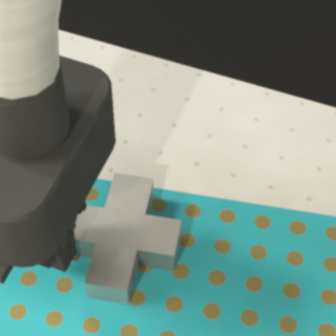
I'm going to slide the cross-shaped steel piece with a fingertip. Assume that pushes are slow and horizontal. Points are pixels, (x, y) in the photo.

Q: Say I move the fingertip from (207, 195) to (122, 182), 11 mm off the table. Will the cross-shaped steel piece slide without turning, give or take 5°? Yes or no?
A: No
